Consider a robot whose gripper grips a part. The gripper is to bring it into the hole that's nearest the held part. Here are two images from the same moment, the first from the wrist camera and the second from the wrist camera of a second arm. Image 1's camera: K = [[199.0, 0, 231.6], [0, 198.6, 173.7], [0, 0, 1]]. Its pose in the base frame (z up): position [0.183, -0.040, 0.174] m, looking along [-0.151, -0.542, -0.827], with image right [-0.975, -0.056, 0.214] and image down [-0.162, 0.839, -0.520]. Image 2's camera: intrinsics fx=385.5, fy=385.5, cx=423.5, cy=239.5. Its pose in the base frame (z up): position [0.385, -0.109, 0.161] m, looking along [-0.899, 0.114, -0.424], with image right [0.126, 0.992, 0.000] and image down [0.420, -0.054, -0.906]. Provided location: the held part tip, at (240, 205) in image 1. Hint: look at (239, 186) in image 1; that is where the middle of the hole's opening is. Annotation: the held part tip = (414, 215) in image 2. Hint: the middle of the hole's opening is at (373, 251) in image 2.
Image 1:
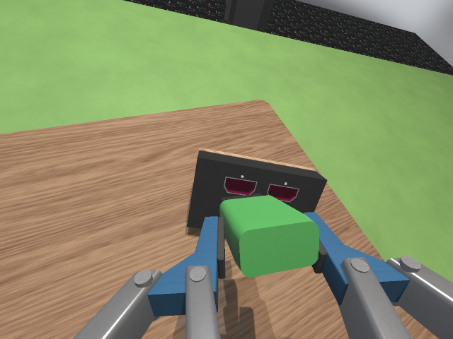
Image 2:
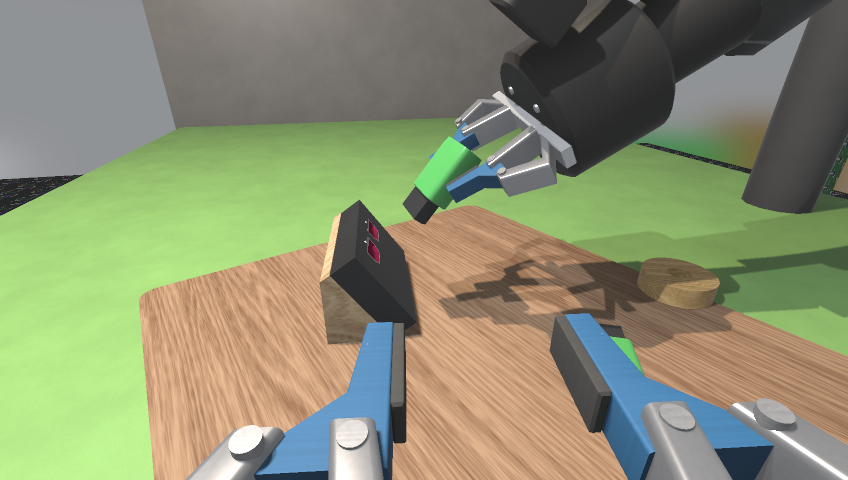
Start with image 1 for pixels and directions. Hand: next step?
Tilt the part's tail end 11° to the left and 13° away from the viewer, pivoting on its tip. Roll it 13° clockwise, as seen from its tail end. Move the part 0.0021 m to the right and 0.0073 m away from the viewer. Then guide it straight in.
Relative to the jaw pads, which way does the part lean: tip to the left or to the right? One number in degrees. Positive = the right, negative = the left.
-10
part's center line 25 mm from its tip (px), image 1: (254, 220)
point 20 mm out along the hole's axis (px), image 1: (243, 200)
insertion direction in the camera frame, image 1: [-0.08, -0.38, 0.92]
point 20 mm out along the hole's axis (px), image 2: (397, 234)
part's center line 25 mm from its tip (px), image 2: (438, 183)
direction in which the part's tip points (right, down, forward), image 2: [-0.60, 0.78, 0.20]
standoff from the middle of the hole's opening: 0.0372 m
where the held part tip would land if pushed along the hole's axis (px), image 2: (368, 248)
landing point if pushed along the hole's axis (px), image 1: (234, 179)
